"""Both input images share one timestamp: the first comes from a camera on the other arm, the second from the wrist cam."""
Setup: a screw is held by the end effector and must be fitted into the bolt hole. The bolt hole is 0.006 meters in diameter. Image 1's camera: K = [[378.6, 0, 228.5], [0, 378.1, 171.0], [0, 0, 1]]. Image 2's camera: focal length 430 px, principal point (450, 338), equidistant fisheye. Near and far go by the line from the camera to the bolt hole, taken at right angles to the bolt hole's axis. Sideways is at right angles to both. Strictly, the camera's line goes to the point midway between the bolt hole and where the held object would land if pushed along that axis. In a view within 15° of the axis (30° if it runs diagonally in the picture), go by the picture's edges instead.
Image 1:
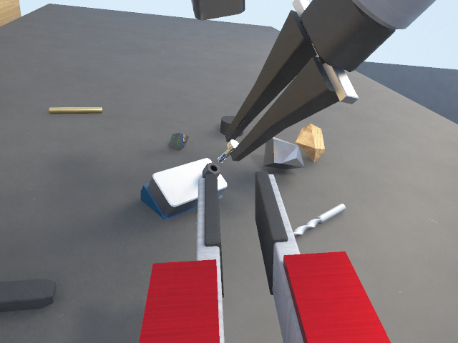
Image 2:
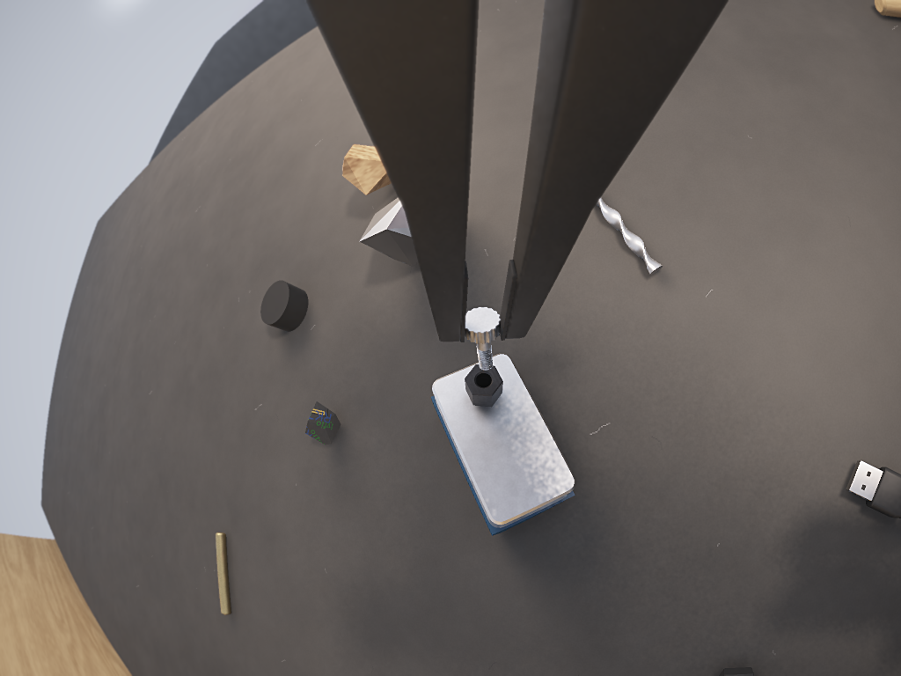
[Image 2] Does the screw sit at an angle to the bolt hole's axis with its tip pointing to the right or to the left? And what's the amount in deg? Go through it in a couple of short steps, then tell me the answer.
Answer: Tip at (486, 365)
20 mm back along its center line: (481, 323)
If it were straight, that would be at (485, 337)
The difference has a component of 3.7 px to the left
At about 3.19 px/mm, that's 3.7 / 3.19 = 1.2 mm
Its tail end leans asin(1.2 / 20) = 3° that way, so its tip points to the right
Final answer: 3 degrees right
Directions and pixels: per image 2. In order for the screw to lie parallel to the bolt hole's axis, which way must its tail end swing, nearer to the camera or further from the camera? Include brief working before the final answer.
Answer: Tip at (486, 365)
20 mm back along its center line: (481, 323)
If it were straight, that would be at (485, 337)
The difference has a component of 15.2 px further from the camera
At about 2.76 px/mm, that's 15.2 / 2.76 = 5.5 mm
Its tail end leans asin(5.5 / 20) = 16° that way, so its tip points nearer to the camera
Final answer: Nearer
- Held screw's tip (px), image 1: (219, 160)
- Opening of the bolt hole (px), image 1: (213, 168)
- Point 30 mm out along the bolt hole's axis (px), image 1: (228, 146)
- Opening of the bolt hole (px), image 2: (483, 379)
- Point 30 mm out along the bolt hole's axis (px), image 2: (482, 340)
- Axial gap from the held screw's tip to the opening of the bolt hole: 12.0 mm
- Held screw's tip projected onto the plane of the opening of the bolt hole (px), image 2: (486, 379)
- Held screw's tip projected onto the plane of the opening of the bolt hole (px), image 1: (214, 168)
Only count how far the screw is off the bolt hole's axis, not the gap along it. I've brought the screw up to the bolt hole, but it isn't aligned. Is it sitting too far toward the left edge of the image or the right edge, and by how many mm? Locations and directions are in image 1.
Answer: The right edge, 0.7 mm
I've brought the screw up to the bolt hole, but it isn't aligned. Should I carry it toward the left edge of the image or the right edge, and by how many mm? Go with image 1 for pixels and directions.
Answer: The left edge, 0.7 mm
